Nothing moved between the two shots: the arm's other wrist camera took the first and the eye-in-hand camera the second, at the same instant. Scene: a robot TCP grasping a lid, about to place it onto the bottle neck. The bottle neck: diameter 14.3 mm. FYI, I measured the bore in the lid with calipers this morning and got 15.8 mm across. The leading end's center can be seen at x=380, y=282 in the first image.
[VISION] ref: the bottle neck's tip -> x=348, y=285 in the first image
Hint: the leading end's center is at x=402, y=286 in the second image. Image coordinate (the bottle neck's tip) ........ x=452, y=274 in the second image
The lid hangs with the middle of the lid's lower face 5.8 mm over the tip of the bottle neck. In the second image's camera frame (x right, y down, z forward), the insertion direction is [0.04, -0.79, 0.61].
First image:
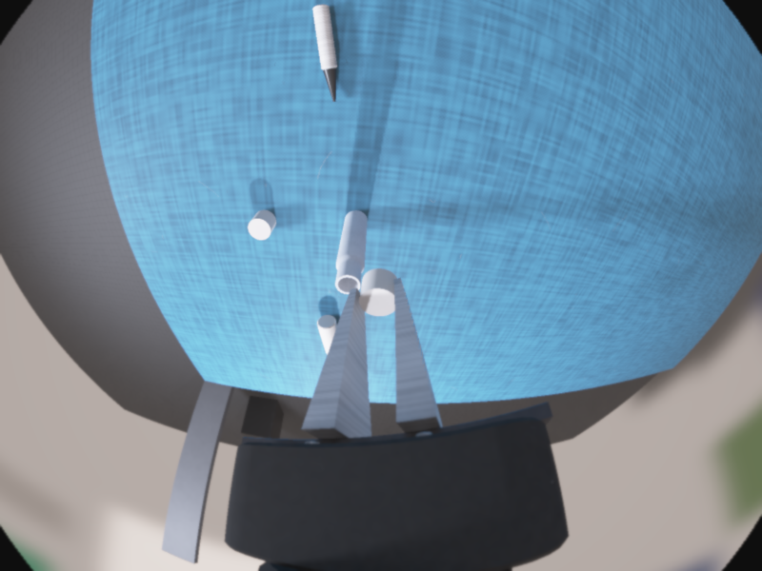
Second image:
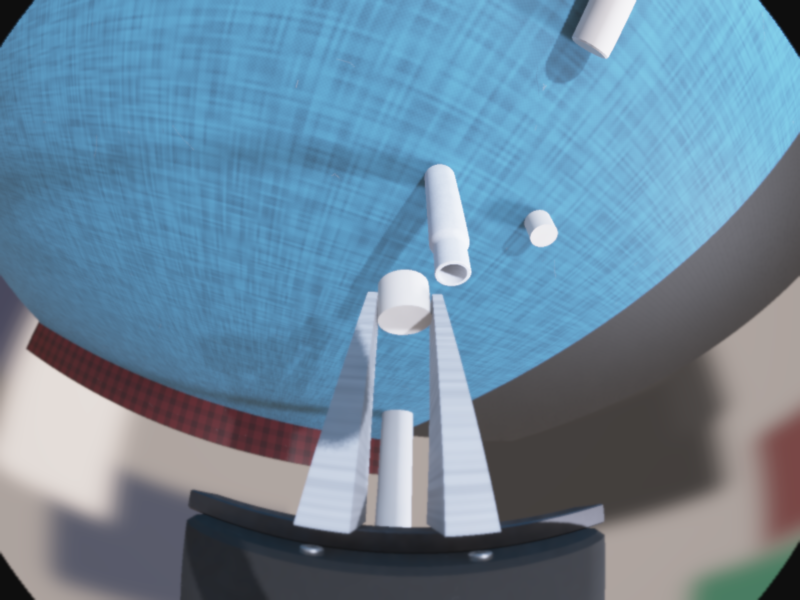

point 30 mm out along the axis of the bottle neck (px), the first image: x=343, y=325
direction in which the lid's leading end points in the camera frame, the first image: [0.08, -0.67, 0.74]
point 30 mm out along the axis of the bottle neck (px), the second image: x=459, y=342
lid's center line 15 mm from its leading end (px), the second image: x=405, y=319
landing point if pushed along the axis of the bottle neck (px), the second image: x=403, y=274
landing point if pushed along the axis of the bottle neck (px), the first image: x=380, y=275
